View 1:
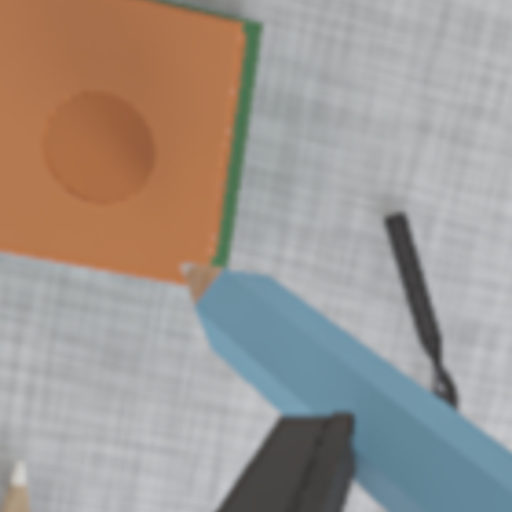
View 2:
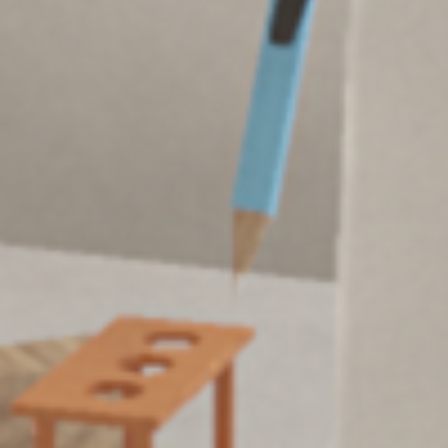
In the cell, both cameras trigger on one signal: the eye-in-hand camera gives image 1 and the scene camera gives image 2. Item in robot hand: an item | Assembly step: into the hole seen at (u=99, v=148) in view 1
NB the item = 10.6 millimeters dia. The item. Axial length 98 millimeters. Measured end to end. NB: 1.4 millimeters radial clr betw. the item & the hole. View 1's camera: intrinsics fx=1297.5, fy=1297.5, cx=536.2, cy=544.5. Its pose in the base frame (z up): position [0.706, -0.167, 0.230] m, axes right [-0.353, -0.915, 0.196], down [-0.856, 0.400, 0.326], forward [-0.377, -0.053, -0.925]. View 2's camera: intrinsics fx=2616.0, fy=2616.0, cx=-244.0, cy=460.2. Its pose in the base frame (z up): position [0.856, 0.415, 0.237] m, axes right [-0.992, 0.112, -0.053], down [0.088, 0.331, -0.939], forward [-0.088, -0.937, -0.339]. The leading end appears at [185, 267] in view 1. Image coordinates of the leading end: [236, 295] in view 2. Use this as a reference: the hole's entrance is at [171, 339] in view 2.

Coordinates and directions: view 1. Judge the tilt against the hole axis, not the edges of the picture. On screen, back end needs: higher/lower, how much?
Higher, 8°
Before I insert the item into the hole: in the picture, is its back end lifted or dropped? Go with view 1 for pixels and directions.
Dropped
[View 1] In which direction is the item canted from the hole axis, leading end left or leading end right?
left
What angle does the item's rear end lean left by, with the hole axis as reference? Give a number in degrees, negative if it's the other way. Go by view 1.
-20
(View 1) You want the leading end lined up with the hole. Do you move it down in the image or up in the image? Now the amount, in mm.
up, 14 mm
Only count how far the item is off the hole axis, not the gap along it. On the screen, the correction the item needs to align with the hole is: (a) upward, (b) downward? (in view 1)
(a) upward
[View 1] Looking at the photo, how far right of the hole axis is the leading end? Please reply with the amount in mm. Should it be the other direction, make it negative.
10
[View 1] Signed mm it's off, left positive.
-10 mm
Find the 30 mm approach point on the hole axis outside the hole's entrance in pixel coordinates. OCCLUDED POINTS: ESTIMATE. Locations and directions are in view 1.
[65, 161]
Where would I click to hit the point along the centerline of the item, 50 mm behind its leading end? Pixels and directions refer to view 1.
[351, 403]
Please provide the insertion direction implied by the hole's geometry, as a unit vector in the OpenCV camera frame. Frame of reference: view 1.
[-0.20, -0.33, 0.92]
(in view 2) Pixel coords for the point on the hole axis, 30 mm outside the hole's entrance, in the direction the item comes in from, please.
[172, 211]
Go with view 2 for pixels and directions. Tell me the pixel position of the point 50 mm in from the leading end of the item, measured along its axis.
[277, 79]
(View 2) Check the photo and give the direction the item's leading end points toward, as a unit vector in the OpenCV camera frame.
[-0.18, 0.98, 0.04]
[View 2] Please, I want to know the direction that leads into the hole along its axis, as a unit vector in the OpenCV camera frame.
[0.05, 0.94, 0.34]
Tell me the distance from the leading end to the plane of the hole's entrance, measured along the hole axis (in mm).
8 mm
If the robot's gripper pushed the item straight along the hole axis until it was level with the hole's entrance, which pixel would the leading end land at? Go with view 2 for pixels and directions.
[236, 328]
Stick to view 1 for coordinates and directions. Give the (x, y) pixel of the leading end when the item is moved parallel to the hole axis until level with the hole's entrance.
[188, 259]
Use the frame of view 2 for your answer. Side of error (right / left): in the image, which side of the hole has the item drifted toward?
Right
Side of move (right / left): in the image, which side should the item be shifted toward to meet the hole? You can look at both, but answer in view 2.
Left
